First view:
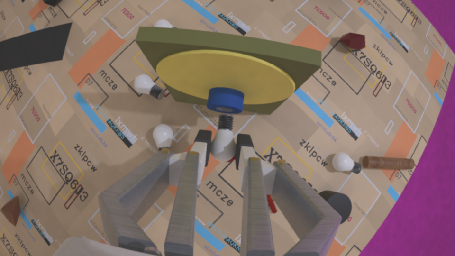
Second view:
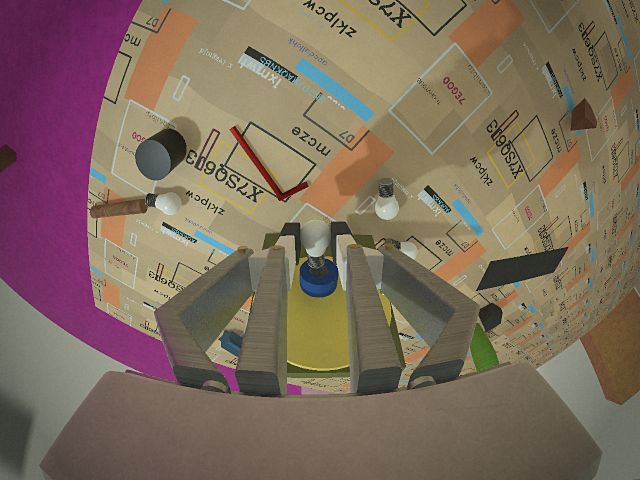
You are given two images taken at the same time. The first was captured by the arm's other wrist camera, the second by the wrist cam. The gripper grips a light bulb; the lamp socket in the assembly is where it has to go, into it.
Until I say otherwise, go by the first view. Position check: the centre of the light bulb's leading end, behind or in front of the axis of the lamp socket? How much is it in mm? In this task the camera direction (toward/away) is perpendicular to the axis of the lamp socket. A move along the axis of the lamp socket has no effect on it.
Behind, 3.9 mm
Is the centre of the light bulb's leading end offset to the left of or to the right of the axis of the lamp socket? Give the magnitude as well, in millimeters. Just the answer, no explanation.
Right, 2.1 mm
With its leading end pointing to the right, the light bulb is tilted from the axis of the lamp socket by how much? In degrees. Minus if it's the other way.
-2.3
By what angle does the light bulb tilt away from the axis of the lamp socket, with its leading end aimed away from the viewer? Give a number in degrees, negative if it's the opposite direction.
4.2
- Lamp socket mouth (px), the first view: (224, 109)
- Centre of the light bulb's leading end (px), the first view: (226, 116)
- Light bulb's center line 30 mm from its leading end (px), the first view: (222, 155)
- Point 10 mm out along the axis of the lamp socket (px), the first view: (222, 122)
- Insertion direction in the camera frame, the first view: [0.13, -0.98, 0.15]
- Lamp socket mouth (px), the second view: (319, 270)
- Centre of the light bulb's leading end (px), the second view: (316, 262)
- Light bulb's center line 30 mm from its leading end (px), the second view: (315, 229)
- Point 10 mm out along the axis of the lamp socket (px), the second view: (319, 260)
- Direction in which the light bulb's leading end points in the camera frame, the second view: [0.00, 0.72, 0.69]
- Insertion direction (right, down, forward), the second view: [-0.04, 0.77, 0.63]
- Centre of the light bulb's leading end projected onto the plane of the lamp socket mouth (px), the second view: (315, 266)
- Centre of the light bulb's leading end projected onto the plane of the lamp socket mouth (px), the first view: (227, 111)
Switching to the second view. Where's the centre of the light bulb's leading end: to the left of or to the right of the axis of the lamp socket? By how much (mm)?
Left, 2.3 mm
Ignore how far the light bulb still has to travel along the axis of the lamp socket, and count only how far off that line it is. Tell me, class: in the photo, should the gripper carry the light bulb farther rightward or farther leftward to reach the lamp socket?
It should carry it farther rightward.
